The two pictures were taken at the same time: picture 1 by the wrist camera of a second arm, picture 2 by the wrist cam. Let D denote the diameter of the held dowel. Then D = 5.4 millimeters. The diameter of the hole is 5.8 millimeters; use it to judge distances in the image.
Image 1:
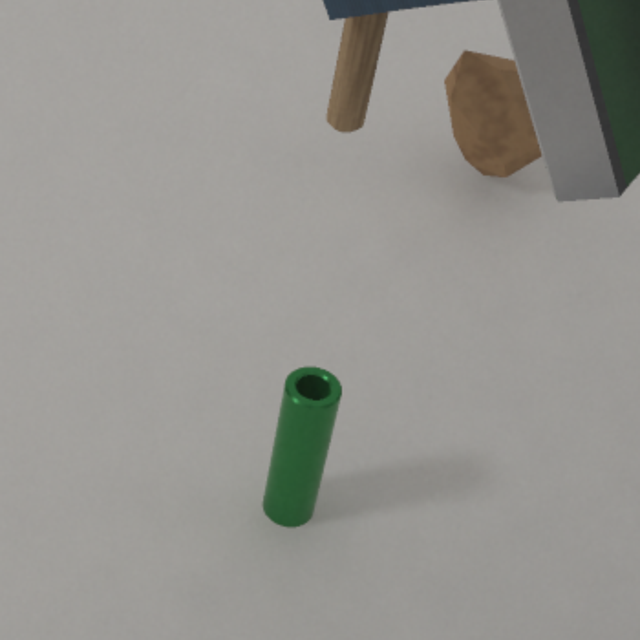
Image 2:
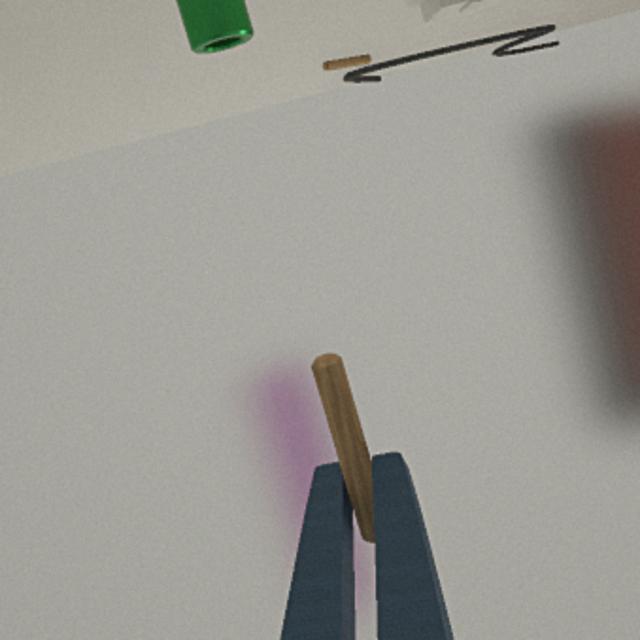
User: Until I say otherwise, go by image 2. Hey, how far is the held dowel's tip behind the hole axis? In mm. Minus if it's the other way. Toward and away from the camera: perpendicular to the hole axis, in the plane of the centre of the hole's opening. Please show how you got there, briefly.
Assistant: Image 2: tip at (324, 356), hole at (223, 44)
Image 1: tip at (344, 125), hole at (313, 385)
Let g be the gap along the axis, d the offset away from image 2's camera, and s the offset to the right in image 2
s ≈ 1.3 mm
In image 2 it looks 51.1 mm out along the axis: 0.98 g + 0.21 d = 51.1
In image 1 it looks -3.4 mm across the axis (right is positive): -0.74 d - 0.67 s = -3.4
Solving: g = 51.4 mm, d = 3.4 mm
=> 3.4

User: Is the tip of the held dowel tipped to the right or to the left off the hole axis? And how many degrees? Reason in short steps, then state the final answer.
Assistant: Tip at (324, 356)
30 mm back along its center line: (372, 518)
If it were straight, that would be at (372, 517)
The difference has a component of 0.6 px to the left
At about 5.78 px/mm, that's 0.6 / 5.78 = 0.1 mm
Its tail end leans asin(0.1 / 30) = 0° that way
=> 0 degrees

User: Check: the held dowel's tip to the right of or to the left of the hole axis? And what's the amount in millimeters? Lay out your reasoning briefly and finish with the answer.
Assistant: Tip at (324, 356), hole at (223, 44)
Gap along the axis ≈ 51.5 mm
Pushed straight in, it lands at (233, 46)
Its miss has a component of 8.4 px to the right
Scale that way ≈ 6.58 px/mm
Offset = 8.4 / 6.58 = 1.3 mm
=> right, 1.3 mm
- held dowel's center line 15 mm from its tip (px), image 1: (363, 31)
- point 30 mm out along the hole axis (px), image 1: (342, 252)
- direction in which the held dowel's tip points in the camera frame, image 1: [-0.06, 0.69, 0.72]
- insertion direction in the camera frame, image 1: [-0.05, 0.69, 0.72]
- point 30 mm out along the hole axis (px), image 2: (280, 236)
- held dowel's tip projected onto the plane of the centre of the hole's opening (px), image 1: (295, 376)

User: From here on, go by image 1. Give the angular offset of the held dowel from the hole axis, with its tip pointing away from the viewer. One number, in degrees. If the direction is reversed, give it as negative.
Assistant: 0
